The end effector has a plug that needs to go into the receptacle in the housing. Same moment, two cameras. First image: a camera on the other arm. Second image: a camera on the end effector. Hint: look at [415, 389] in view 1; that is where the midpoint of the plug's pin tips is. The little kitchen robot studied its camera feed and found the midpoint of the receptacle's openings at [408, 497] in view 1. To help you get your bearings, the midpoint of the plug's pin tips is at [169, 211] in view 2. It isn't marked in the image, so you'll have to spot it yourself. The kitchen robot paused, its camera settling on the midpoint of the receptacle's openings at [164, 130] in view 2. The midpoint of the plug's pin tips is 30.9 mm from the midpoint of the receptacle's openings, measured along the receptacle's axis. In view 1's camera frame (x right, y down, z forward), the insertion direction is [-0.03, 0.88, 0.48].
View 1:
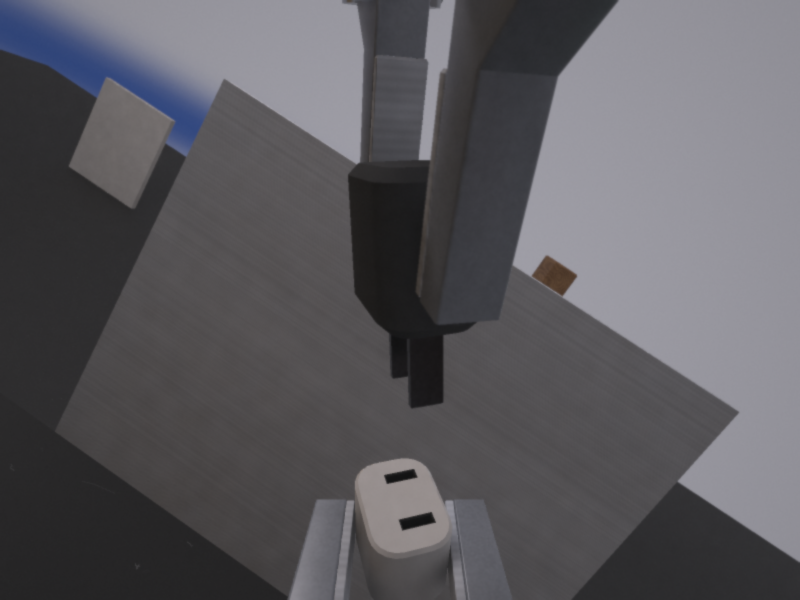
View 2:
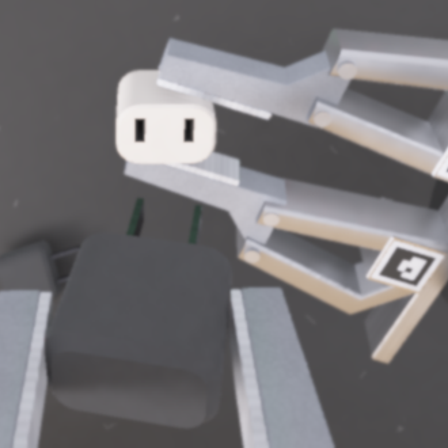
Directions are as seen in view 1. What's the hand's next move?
Tilt the plug's back end 4° right and 10° toward the camera, pivoting on its tip. Then guide it straight in.

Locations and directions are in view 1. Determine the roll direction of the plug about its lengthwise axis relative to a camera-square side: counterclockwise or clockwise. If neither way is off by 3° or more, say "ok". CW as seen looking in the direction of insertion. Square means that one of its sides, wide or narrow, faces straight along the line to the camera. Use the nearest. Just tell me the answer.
Counterclockwise

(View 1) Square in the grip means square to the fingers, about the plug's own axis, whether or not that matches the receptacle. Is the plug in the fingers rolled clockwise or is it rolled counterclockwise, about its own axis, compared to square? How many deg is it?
0°

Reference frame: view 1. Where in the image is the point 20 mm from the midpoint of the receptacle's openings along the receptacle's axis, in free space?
[412, 431]

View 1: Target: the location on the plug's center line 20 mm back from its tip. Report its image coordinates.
[413, 292]

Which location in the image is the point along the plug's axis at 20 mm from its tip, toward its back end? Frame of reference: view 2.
[153, 281]

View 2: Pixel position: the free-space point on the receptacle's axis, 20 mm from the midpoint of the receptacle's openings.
[167, 179]

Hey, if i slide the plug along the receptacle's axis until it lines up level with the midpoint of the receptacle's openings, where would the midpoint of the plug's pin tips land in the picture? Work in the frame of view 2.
[165, 130]

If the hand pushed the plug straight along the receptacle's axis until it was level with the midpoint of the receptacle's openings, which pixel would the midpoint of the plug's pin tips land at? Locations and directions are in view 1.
[409, 498]
